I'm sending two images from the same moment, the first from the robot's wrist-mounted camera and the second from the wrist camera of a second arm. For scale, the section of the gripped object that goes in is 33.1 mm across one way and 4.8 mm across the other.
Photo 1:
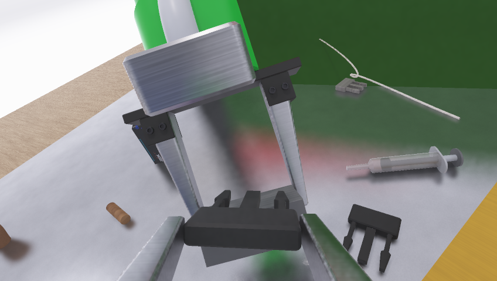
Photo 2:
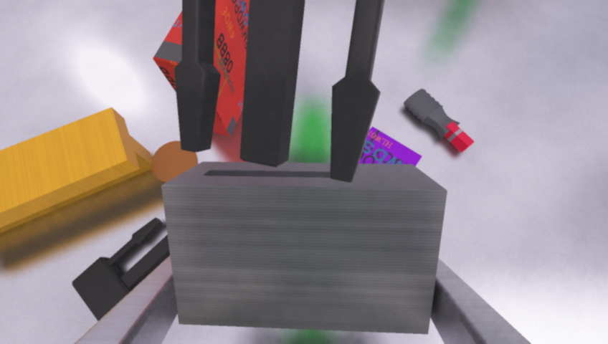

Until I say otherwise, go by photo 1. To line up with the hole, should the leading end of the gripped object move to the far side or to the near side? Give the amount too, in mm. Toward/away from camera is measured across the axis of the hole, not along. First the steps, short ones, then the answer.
Photo 1: leading end at (253, 195), hole at (266, 228)
Photo 2: leading end at (264, 162), hole at (275, 173)
Let g be the gap along the axis, d the offset away from photo 1's camera, and s the offset to the right in photo 1
s ≈ -3.9 mm
In photo 1 it looks -16.2 mm out along the axis: 0.37 g + 0.93 d + 0.04 s = -16.2
In photo 2 it looks 2.0 mm out along the axis: 0.97 g + 0.25 d + 0.07 s = 2.0
Solving: g = 7.6 mm, d = -20.3 mm
Answer: Far side, 20.3 mm
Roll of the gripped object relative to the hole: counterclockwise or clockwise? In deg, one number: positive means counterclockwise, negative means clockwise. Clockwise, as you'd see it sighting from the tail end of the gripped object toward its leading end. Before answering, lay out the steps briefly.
Across its leading end, its midline runs from (224, 194) to (284, 195)
Matched to the hole, that would run from (225, 201) to (283, 188)
So it's rolled about 14° clockwise
Answer: -14
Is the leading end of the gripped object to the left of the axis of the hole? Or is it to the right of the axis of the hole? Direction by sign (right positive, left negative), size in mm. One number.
-3.9
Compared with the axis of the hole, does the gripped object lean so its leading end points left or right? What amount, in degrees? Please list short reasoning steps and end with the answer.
Leading end at (253, 195)
30 mm back along its center line: (246, 217)
If it were straight, that would be at (255, 215)
The difference has a component of 9.1 px left
At about 2.69 px/mm, that's 9.1 / 2.69 = 3.4 mm
Its tail end leans asin(3.4 / 30) = 7° that way, so its leading end points right
Answer: Right, 7°
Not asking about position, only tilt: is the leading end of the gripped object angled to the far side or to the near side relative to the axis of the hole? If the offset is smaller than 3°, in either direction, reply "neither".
neither
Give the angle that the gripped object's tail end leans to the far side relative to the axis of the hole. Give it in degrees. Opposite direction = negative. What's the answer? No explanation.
1
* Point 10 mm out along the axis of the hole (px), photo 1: (267, 236)
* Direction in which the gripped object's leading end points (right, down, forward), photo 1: [0.12, -0.07, 0.99]
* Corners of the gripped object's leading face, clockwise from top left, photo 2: (179, 149), (196, 145), (355, 175), (351, 182)
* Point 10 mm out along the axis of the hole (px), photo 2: (274, 131)
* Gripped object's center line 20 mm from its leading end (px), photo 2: (275, 31)
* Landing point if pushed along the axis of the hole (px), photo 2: (265, 204)
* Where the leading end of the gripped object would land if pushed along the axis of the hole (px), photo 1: (253, 191)
